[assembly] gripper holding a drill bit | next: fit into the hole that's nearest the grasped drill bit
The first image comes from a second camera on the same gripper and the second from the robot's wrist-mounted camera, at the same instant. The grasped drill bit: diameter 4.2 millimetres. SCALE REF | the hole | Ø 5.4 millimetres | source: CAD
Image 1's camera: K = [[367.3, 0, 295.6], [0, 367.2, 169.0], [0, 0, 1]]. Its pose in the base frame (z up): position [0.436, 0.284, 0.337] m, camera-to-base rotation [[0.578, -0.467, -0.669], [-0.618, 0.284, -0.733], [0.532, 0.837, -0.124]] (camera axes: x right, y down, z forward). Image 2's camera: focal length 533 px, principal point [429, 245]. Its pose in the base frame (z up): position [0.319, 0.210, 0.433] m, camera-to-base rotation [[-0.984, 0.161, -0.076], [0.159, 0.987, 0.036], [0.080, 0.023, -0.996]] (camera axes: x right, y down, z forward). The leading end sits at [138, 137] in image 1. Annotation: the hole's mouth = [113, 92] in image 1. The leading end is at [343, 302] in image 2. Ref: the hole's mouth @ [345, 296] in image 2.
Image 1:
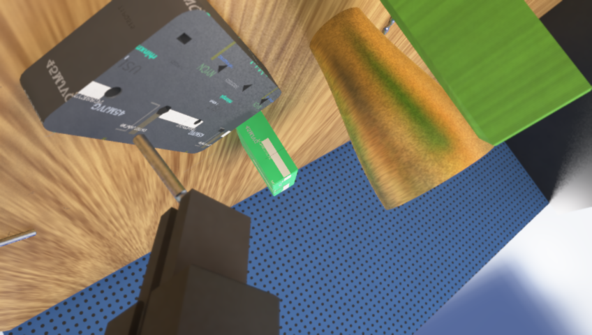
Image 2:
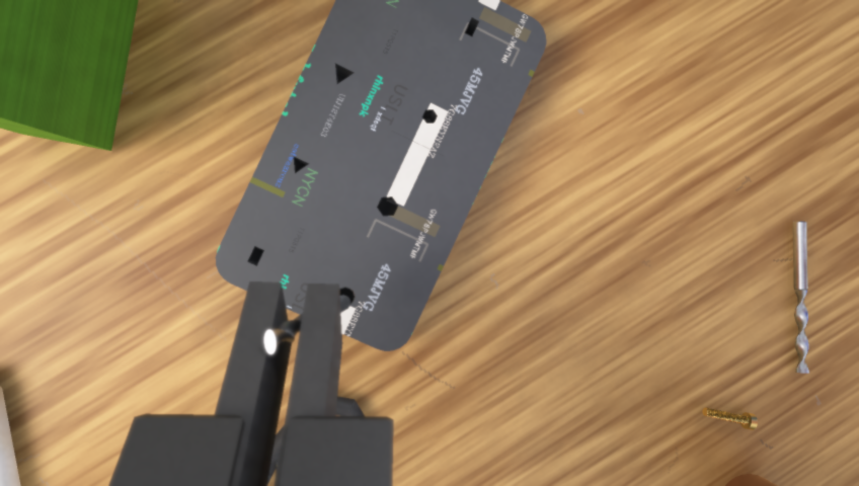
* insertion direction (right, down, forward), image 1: [-0.53, -0.84, 0.12]
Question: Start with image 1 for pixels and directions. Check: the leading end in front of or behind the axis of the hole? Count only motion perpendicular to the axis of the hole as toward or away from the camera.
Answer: behind
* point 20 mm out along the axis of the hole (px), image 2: [339, 305]
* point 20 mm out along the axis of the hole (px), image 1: [143, 144]
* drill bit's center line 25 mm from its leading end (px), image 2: [317, 316]
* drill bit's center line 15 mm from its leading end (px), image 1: [164, 172]
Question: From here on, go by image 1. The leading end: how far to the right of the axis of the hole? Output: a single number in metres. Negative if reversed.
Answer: -0.0002
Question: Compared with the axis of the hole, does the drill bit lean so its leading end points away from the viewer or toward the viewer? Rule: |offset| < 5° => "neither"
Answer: away
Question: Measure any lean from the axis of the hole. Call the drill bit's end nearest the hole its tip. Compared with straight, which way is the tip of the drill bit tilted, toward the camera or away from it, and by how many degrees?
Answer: Away from the camera, 7°
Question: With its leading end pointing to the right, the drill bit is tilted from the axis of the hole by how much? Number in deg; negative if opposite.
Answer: -6
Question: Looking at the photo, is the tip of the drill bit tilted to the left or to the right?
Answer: To the left.
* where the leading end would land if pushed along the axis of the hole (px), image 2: [347, 295]
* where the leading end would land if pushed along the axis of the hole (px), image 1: [113, 94]
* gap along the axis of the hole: 0.0169 m
